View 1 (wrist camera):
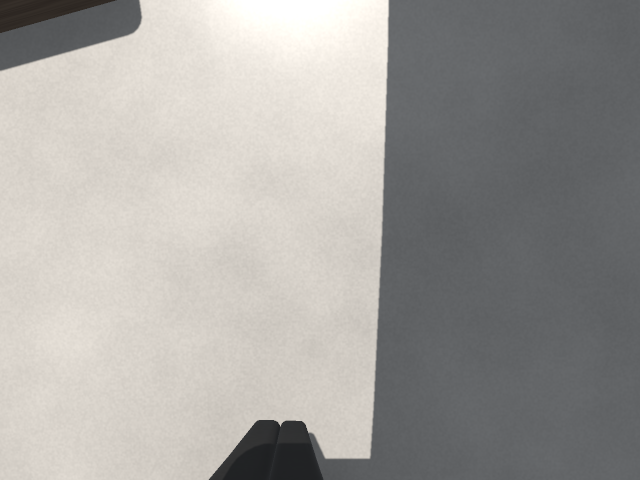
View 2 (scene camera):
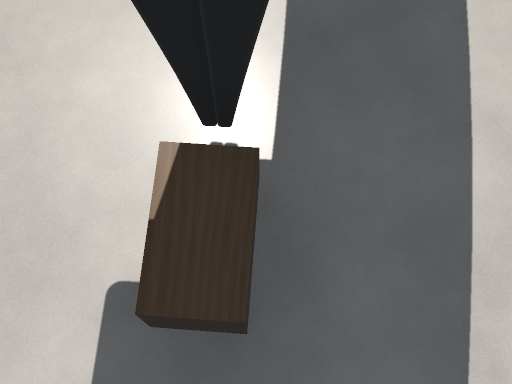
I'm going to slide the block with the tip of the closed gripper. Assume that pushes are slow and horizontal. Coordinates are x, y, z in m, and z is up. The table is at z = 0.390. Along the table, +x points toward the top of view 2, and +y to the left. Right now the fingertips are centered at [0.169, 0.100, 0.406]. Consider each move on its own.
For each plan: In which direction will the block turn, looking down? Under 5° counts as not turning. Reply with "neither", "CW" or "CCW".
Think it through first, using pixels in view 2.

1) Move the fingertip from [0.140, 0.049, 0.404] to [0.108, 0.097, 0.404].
Center of mass: [203, 238]
Path: [360, 190] to [224, 280]
Looking along the push, its line passes 0.016 m left of the center of mass.
Pushing on the left turns it clockwise.
Answer: CW

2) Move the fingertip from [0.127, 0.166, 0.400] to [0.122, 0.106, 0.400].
Center of mass: [203, 238]
Path: [32, 229] to [201, 241]
The line of the push goes through the center of mass.
That leaves almost no lever to turn it.
Answer: neither

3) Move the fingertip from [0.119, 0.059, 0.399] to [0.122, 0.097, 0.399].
Center of mass: [203, 238]
Path: [333, 250] to [227, 243]
The line of the push goes through the center of mass.
That leaves almost no lever to turn it.
Answer: neither

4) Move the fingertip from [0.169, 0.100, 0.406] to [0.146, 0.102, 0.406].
Center of mass: [203, 238]
Path: [218, 115] to [212, 174]
Looking along the push, its line passes 0.001 m left of the center of mass.
That leaves almost no lever to turn it.
Answer: neither

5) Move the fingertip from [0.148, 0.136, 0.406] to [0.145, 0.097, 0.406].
Center of mass: [203, 238]
Path: [117, 169] to [226, 177]
Looking along the push, its line passes 0.023 m left of the center of mass.
Pushing on the left turns it clockwise.
Answer: CW

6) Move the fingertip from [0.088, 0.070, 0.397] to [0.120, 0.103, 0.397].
Center of mass: [203, 238]
Path: [306, 342] to [208, 250]
Looking along the push, its line passes 0.001 m left of the center of mass.
The fingertip meets that side 39° from head-on, so it slides along it, and the force ends up left of the center of mass.
That turns it clockwise.
Answer: CW

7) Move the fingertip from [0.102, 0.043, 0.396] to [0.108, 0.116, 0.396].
Center of mass: [203, 238]
Path: [382, 300] to [172, 285]
Looking along the push, its line passes 0.016 m left of the center of mass.
Pushing on the left turns it clockwise.
Answer: CW

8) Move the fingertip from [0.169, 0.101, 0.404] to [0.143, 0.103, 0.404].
Center of mass: [203, 238]
Path: [217, 117] to [210, 184]
The line of the push goes through the center of mass.
That leaves almost no lever to turn it.
Answer: neither
